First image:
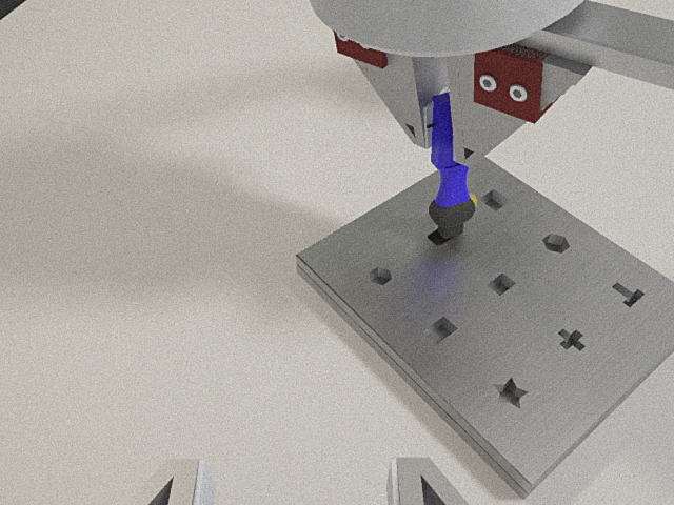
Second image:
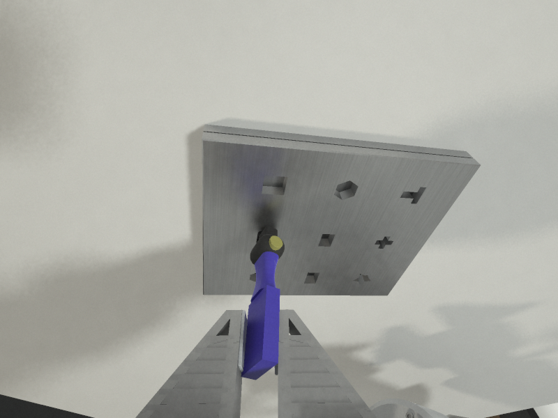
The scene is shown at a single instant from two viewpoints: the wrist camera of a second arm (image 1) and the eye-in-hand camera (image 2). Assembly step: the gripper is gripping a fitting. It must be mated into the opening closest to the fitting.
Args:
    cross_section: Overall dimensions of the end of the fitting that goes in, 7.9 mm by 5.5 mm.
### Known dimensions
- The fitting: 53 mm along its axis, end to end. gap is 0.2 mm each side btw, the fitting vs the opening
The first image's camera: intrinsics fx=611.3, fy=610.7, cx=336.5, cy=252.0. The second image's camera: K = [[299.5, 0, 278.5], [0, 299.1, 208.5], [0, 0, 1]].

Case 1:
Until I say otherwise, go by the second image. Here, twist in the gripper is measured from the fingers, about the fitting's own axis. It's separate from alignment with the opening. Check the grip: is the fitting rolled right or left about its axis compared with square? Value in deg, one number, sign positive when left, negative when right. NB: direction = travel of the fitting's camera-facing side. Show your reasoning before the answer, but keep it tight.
Across its tip, its midline runs from (262, 230) to (274, 235)
Square in the fingers, that would run from (261, 233) to (275, 233)
So it's rolled about 28° right
So: -28
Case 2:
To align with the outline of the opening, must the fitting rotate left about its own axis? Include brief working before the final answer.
Across its tip, its midline runs from (262, 230) to (274, 235)
Matched to the opening, that would run from (261, 232) to (274, 233)
So it's rolled about 19° right
So: Yes
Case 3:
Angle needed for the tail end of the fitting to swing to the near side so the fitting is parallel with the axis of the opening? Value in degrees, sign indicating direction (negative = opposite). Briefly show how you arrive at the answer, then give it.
Tip at (268, 233)
50 mm back along its center line: (259, 357)
If it were straight, that would be at (280, 358)
The difference has a component of 1.6 px to the near side
At about 1.41 px/mm, that's 1.6 / 1.41 = 1.1 mm
Its tail end leans asin(1.1 / 50) = 1° that way, so its tip points to the far side
So: -1
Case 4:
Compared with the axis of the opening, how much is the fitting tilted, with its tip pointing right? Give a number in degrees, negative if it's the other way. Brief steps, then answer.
Tip at (268, 233)
50 mm back along its center line: (259, 357)
If it were straight, that would be at (280, 358)
The difference has a component of 20.5 px left
At about 3.47 px/mm, that's 20.5 / 3.47 = 5.9 mm
Its tail end leans asin(5.9 / 50) = 7° that way, so its tip points right
So: 7
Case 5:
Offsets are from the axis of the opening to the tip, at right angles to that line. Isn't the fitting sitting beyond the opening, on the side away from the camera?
No
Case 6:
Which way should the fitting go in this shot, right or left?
It should go left.
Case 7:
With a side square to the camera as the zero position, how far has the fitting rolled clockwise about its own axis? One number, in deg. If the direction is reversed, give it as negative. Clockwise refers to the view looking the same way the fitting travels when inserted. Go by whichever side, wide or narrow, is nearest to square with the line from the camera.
24
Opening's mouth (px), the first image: (440, 235)
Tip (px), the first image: (450, 231)
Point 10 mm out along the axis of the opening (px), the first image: (444, 215)
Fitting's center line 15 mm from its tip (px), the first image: (452, 198)
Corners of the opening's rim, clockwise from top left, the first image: (425, 236), (442, 225), (455, 235), (438, 246)
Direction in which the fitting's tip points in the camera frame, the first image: [0.09, 0.72, 0.69]
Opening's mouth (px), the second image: (264, 238)
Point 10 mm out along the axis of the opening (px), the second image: (266, 256)
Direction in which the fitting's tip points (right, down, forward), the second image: [0.02, -0.66, 0.75]
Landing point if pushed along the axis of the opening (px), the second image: (268, 232)
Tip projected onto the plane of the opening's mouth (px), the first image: (450, 232)
